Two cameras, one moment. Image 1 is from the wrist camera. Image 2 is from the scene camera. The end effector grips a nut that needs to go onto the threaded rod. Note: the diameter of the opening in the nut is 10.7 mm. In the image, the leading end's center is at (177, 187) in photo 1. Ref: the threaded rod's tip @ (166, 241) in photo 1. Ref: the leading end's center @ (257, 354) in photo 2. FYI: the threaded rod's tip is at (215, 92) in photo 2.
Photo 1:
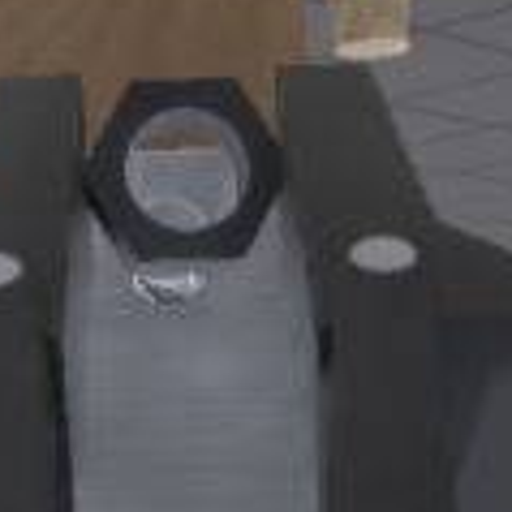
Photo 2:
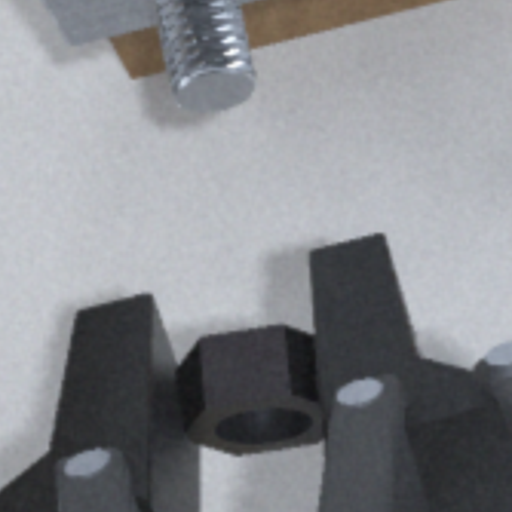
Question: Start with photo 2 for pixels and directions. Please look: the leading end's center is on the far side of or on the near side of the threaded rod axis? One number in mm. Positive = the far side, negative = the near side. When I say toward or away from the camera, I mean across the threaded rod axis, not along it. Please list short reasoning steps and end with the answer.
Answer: Leading end at (257, 354), threaded rod at (215, 92)
Gap along the axis ≈ 33.0 mm
Pushed straight on, it lands at (202, 96)
Its miss has a component of 0.9 px to the far side
Scale that way ≈ 4.2 px/mm
Offset = 0.9 / 4.2 = 0.2 mm
Answer: 0.2
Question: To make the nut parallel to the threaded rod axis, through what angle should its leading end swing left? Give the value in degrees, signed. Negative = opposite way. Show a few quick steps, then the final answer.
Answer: Leading end at (257, 354)
10 mm back along its center line: (264, 439)
If it were straight, that would be at (274, 436)
The difference has a component of 9.8 px left
At about 9.31 px/mm, that's 9.8 / 9.31 = 1.1 mm
Its back end leans asin(1.1 / 10) = 6° that way, so its leading end points right
Answer: 6
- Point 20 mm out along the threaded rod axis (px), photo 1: (163, 211)
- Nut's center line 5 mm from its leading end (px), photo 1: (183, 176)
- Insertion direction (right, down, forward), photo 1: [-0.01, 0.21, 0.98]
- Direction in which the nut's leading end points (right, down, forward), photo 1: [-0.12, 0.23, 0.97]
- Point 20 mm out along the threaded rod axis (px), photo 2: (248, 247)
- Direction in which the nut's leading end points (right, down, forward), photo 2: [-0.15, -0.92, 0.37]
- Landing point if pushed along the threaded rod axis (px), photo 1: (180, 240)
